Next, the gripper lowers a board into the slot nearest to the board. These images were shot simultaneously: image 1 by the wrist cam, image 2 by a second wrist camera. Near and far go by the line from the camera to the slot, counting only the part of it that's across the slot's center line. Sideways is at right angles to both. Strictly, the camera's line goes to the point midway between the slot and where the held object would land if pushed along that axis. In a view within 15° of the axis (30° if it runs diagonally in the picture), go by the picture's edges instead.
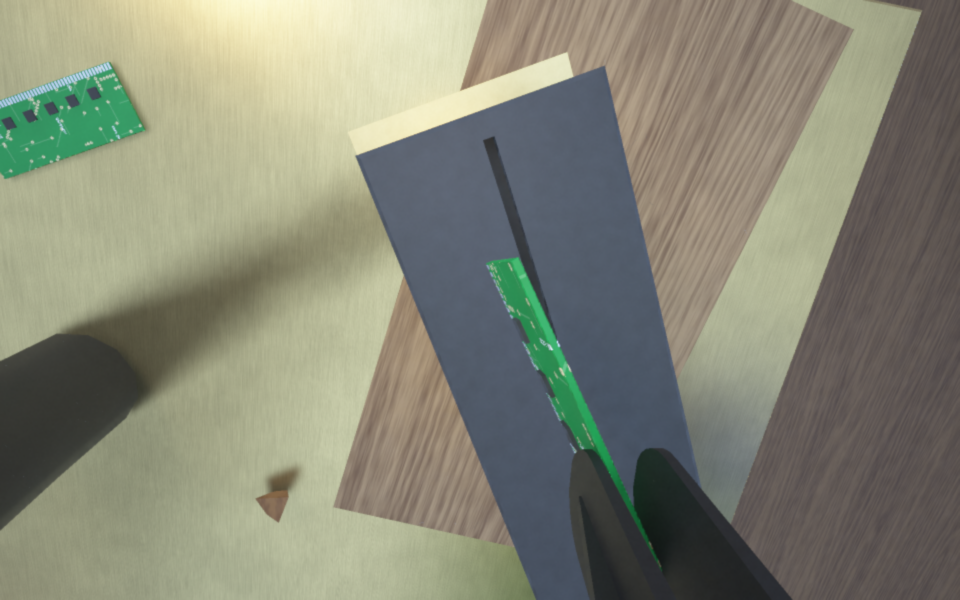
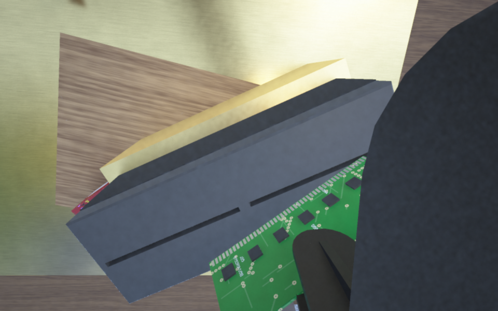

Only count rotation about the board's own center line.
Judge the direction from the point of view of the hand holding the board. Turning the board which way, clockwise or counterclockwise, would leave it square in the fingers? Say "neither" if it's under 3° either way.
clockwise
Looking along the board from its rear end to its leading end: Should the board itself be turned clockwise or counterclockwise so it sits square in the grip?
clockwise
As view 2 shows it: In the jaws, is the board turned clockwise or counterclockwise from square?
counterclockwise
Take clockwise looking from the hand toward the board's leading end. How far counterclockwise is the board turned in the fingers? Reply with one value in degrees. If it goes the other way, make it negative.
+26
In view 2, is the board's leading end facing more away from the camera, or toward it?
away
